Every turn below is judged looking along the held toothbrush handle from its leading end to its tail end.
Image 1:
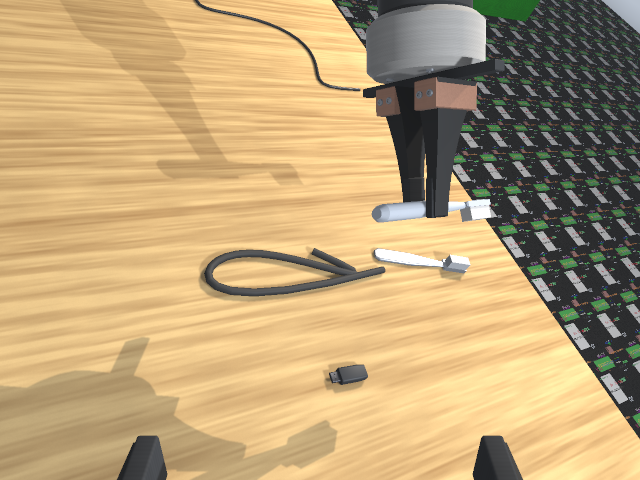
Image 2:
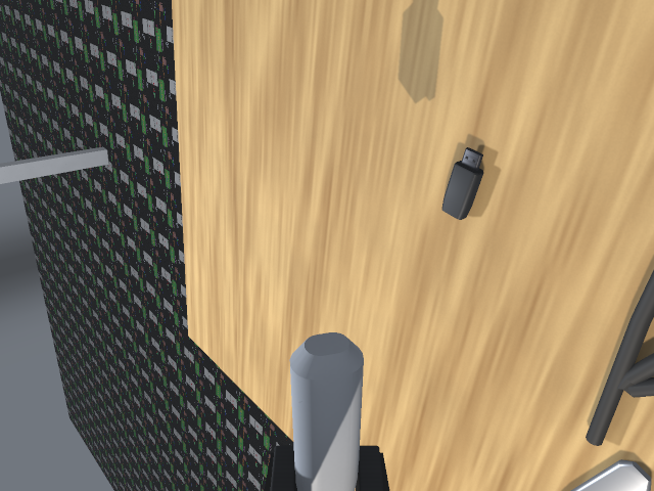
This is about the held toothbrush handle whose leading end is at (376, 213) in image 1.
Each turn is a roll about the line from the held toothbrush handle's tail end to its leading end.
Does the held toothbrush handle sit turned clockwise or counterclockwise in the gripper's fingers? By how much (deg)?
14 degrees counterclockwise
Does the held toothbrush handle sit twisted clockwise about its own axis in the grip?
No
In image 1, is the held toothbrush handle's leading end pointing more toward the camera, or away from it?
Toward
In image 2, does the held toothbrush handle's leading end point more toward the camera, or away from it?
Toward
